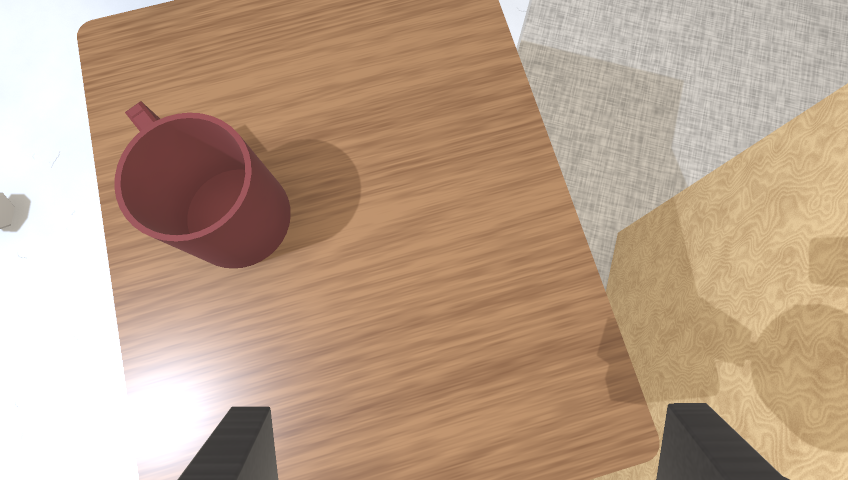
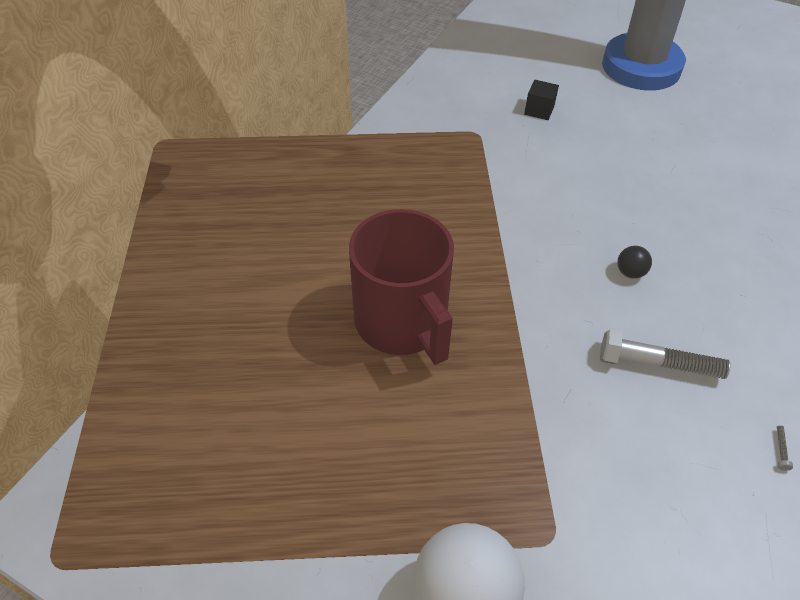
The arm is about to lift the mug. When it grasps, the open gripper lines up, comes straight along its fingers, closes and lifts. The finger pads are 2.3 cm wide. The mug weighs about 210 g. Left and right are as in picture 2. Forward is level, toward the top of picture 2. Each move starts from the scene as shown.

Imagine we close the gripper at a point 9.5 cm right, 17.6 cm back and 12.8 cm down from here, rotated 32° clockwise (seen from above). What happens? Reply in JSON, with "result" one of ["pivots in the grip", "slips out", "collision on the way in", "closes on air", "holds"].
{"result": "closes on air"}

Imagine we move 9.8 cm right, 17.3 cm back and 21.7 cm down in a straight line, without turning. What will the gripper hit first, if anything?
The mug

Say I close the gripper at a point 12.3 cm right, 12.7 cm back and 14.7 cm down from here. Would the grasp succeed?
No.

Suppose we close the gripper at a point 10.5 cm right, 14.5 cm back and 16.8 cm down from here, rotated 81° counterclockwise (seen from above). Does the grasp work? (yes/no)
yes

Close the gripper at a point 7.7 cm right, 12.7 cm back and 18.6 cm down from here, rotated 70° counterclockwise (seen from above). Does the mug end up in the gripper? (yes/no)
no

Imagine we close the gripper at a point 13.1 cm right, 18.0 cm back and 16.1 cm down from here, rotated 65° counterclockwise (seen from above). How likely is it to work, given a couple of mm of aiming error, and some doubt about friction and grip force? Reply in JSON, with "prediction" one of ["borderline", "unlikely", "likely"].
{"prediction": "unlikely"}

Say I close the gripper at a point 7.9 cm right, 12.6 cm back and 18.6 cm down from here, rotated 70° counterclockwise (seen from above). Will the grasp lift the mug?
No.

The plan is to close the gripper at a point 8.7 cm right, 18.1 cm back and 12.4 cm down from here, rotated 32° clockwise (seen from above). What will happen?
The fingers miss it, and close on air.

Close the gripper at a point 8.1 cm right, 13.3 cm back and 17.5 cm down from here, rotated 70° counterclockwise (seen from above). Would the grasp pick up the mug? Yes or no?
No
